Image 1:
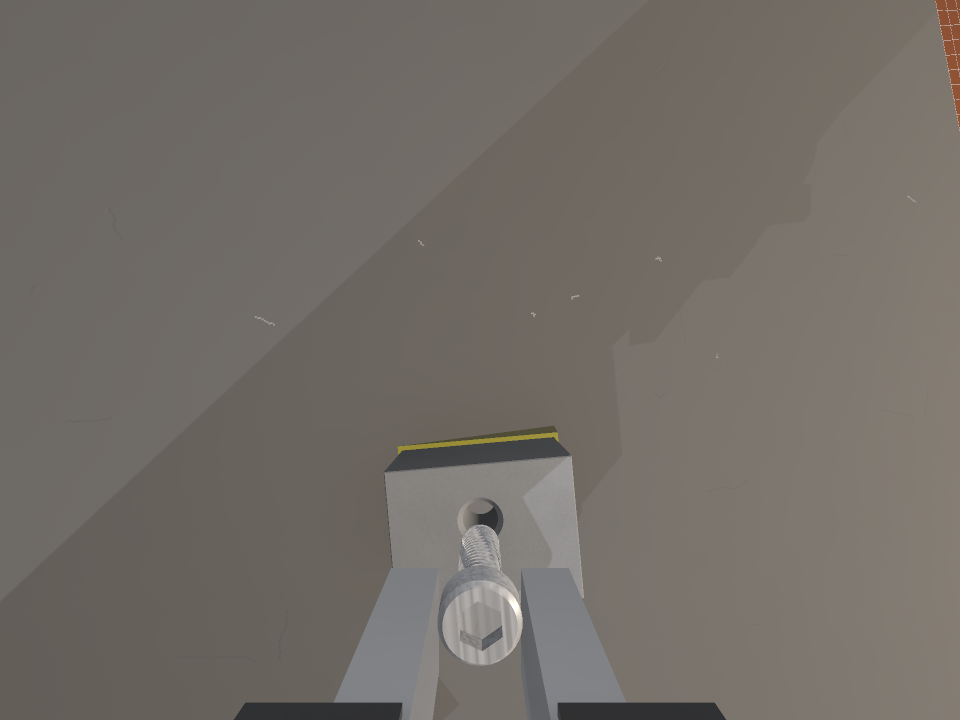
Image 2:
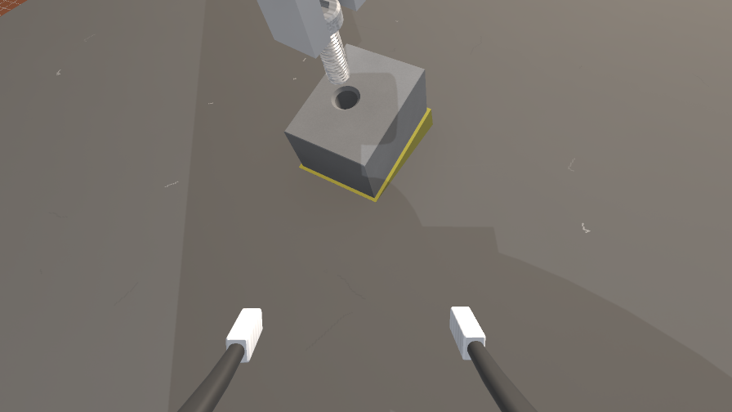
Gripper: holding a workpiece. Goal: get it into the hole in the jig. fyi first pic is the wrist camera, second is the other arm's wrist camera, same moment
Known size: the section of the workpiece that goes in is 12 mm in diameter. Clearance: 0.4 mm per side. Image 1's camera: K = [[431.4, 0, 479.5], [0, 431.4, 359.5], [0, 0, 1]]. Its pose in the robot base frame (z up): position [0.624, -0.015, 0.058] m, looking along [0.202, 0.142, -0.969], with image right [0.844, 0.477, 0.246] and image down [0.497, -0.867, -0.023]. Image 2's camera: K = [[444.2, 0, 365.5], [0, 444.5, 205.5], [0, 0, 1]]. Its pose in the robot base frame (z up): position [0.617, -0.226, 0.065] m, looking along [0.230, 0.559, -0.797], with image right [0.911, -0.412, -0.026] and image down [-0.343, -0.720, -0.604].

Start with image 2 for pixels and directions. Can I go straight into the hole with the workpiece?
Yes. It's lined up and straight, so guide it straight in.
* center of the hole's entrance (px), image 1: [480, 520]
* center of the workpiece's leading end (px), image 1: [480, 542]
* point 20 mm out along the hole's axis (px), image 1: [480, 544]
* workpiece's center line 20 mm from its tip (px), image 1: [480, 573]
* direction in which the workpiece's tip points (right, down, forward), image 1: [0.00, 0.00, 1.00]
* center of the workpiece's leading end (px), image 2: [339, 76]
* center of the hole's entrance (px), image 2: [345, 97]
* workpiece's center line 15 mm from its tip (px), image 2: [332, 55]
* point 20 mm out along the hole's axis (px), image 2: [338, 72]
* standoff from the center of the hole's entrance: 17.8 mm
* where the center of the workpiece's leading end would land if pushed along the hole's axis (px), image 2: [345, 98]
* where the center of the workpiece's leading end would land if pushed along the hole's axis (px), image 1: [480, 521]
